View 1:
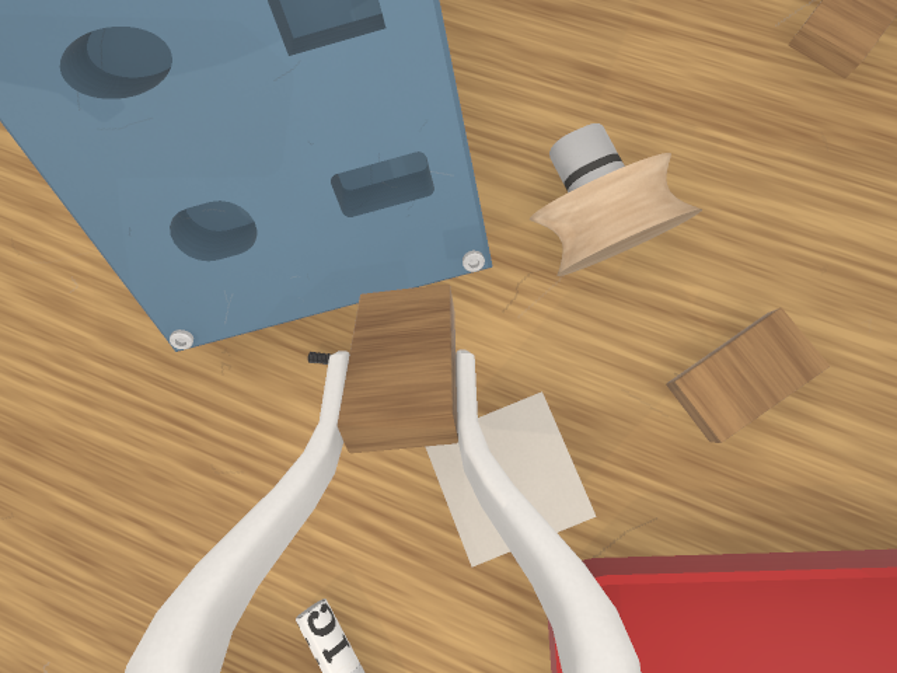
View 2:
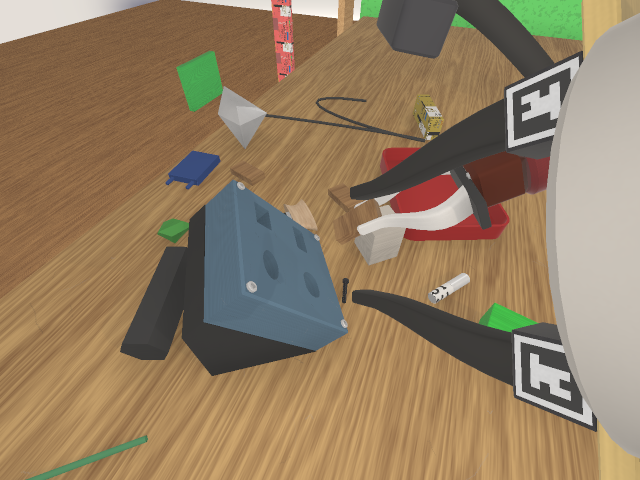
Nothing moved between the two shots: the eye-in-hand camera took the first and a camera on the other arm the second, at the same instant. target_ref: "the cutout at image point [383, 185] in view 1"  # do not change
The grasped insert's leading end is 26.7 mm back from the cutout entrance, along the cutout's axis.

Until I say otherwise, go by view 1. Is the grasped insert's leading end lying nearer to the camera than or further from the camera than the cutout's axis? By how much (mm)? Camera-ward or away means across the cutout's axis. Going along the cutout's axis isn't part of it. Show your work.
View 1: leading end at [407, 304], cutout at [383, 185]
View 2: leading end at [337, 232], cutout at [299, 239]
Let g be the gap along the axis, d the offset away from view 1's camera, and s the offset to the right in view 1
s ≈ 2.1 mm
In view 1 it looks 29.1 mm out along the axis: 0.42 g + 0.91 d - 0.01 s = 29.1
In view 2 it looks 29.6 mm out along the axis: 0.92 g + 0.23 d + 0.32 s = 29.6
Solving: g = 26.5 mm, d = 19.8 mm
=> 19.8 mm further

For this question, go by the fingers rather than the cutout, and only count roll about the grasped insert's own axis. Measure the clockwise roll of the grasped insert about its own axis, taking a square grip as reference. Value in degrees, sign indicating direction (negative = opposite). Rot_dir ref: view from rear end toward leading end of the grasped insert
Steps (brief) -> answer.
Across its leading end, its midline runs from [363, 309] to [452, 298]
Square in the fingers, that would run from [362, 304] to [452, 303]
So it's rolled about 8° anticlockwise
=> -8

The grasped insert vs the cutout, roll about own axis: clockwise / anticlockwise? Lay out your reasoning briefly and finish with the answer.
Across its leading end, its midline runs from [363, 309] to [452, 298]
Matched to the cutout, that would run from [364, 311] to [451, 296]
So it's rolled about 4° clockwise
=> clockwise

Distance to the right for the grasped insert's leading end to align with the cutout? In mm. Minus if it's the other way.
-2.1

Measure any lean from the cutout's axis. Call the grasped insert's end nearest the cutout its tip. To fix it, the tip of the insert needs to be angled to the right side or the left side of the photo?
It needs to be angled to the left side.

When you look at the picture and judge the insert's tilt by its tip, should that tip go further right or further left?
The tip should go further left.

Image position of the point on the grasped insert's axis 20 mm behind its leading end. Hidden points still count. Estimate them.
[403, 359]

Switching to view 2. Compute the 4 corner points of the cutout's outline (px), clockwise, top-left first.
[292, 225], [301, 231], [307, 253], [297, 247]

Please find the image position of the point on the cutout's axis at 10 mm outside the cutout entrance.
[308, 232]

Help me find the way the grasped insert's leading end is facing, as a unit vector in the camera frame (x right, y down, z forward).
[-0.79, 0.45, 0.43]

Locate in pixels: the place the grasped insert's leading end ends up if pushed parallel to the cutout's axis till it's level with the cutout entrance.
[314, 249]

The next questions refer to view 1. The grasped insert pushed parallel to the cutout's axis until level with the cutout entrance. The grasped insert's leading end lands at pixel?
[399, 248]

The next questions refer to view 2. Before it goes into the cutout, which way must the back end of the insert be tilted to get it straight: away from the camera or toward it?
The back end must be tilted 6° away from the camera.

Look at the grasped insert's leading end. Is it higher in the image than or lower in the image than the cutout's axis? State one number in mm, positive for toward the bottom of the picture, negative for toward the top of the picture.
14.6
